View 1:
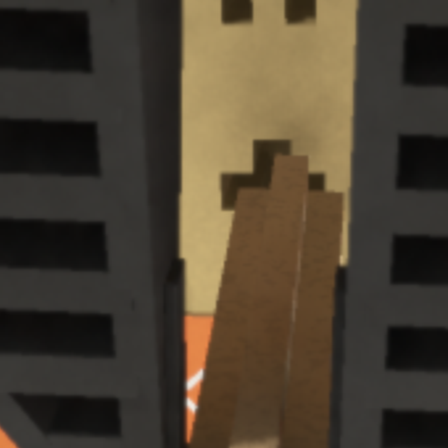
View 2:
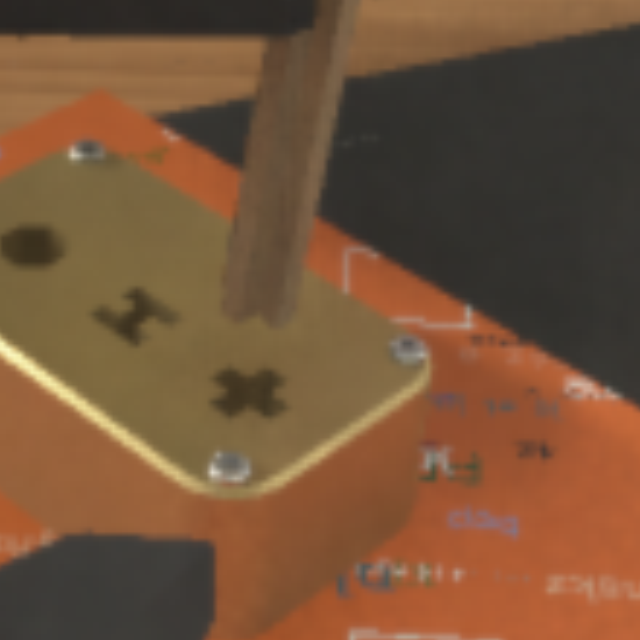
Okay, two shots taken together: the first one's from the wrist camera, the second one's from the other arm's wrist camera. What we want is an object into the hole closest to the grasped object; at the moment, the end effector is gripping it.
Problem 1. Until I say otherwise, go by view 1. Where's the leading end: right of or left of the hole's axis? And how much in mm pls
Right, 2 mm

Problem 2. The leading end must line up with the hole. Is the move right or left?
Left

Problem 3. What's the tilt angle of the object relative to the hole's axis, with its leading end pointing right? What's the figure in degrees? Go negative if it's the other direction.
-1.5

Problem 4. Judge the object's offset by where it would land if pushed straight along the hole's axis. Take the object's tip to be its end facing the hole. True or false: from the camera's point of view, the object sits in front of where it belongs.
True

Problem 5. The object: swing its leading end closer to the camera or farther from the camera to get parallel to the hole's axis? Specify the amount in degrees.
Farther, 6.7°

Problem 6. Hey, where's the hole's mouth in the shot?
[272, 191]

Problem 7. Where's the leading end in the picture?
[291, 202]

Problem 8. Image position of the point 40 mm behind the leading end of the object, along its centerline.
[267, 396]

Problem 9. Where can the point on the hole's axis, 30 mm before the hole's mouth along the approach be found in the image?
[252, 281]

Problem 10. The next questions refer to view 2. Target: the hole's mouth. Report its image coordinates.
[249, 392]

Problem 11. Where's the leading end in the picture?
[256, 306]

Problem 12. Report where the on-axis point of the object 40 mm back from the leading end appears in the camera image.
[302, 71]

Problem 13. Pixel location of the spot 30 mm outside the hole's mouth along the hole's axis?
[262, 213]

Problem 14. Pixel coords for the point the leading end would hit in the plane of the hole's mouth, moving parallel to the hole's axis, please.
[251, 375]

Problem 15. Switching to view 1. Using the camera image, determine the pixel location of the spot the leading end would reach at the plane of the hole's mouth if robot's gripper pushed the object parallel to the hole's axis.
[297, 171]

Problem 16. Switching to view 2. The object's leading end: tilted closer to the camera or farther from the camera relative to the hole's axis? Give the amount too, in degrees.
Farther, 4.5°

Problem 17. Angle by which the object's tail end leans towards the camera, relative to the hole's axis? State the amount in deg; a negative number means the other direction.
4.5
